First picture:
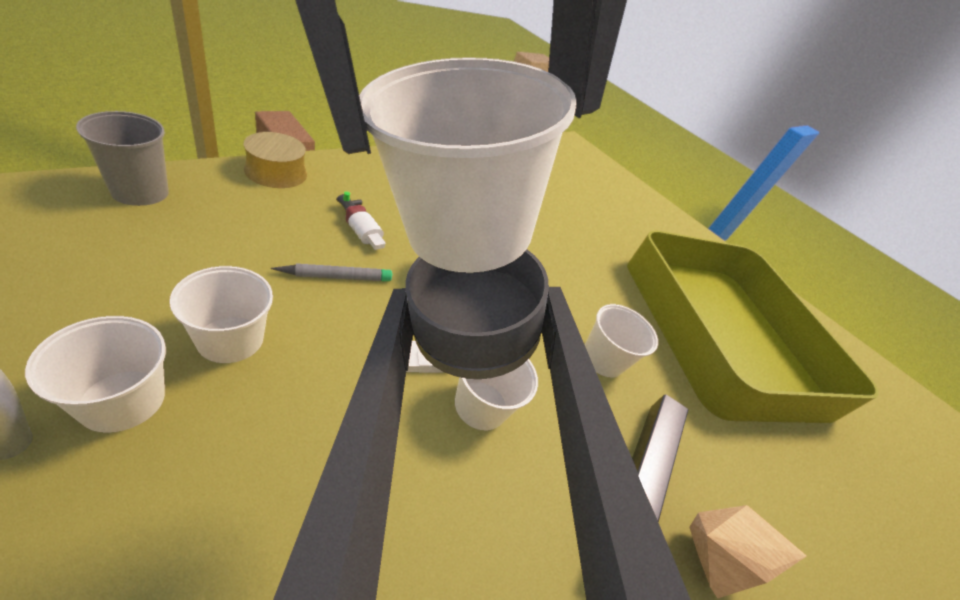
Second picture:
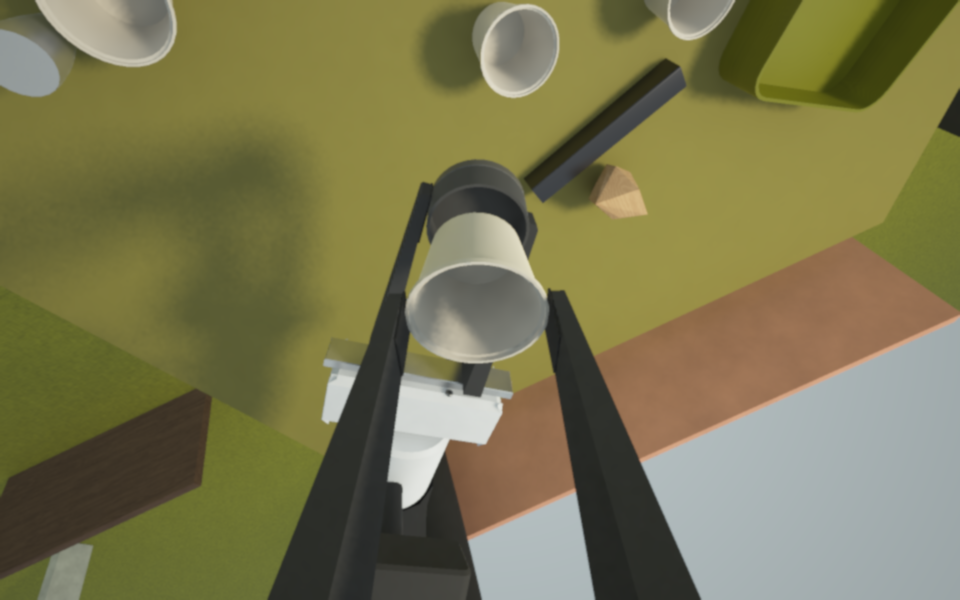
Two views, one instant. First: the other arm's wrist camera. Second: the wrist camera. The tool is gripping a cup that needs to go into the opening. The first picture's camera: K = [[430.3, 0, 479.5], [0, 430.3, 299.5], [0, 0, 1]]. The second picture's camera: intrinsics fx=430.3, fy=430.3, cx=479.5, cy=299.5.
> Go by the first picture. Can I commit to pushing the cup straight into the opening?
Yes. It's lined up and straight, so slide it straight in.
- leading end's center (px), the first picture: [470, 230]
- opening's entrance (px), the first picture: [477, 279]
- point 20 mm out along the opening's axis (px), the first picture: [476, 230]
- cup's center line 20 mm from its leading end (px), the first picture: [468, 169]
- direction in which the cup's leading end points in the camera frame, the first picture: [0.00, 0.68, 0.73]
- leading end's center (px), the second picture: [476, 250]
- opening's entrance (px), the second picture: [478, 231]
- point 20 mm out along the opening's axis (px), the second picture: [478, 258]
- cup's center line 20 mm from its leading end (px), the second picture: [476, 282]
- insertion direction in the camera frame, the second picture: [-0.02, -0.69, 0.73]
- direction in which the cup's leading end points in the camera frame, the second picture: [-0.02, -0.69, 0.73]
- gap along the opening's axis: 18.4 mm
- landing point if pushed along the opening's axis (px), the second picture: [475, 225]
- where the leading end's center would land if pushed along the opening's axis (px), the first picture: [471, 275]
